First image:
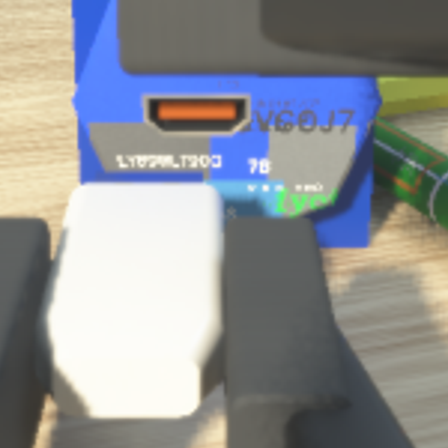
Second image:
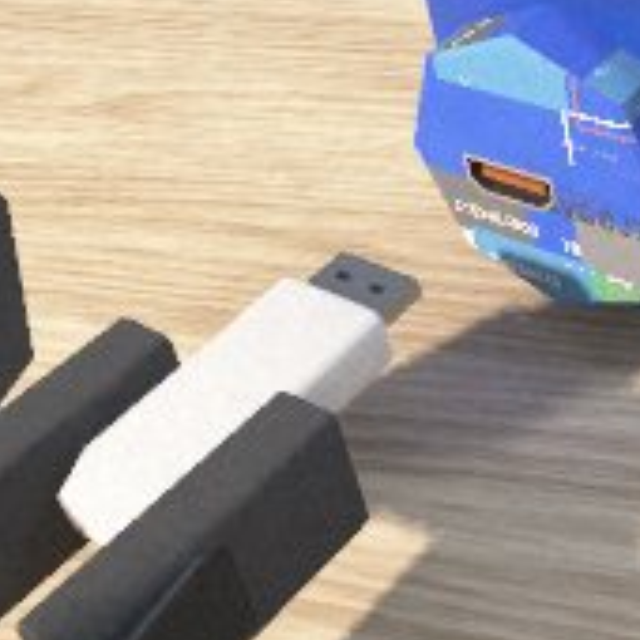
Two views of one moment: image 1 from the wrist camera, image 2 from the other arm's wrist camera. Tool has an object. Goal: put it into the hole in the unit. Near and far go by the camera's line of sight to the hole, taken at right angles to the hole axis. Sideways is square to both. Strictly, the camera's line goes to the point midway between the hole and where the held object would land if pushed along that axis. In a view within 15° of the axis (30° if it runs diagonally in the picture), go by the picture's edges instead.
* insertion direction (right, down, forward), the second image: [0.57, -0.54, 0.62]
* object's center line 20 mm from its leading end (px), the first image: (142, 252)
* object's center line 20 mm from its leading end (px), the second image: (281, 370)
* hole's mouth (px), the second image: (510, 184)
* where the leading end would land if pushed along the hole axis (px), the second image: (481, 191)
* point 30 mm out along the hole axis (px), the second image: (368, 310)
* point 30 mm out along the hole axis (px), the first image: (194, 189)
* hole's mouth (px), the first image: (196, 114)
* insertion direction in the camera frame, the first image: [0.00, -0.39, 0.92]
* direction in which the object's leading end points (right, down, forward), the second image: [0.57, -0.55, 0.61]
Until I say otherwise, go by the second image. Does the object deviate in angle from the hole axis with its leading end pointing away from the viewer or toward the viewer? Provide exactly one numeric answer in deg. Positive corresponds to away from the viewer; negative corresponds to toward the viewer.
-1
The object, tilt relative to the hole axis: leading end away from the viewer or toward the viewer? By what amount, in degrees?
toward, 1°
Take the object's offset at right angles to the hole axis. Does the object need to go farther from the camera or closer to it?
Closer to the camera, by 7 mm.
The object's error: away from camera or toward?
Away from the camera.
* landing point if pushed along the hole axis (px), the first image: (156, 134)
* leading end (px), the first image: (149, 187)
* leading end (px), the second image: (384, 276)
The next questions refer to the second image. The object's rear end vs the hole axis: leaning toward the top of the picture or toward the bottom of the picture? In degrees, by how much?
down, 1°
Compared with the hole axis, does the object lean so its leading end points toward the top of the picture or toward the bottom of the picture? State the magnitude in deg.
up, 1°
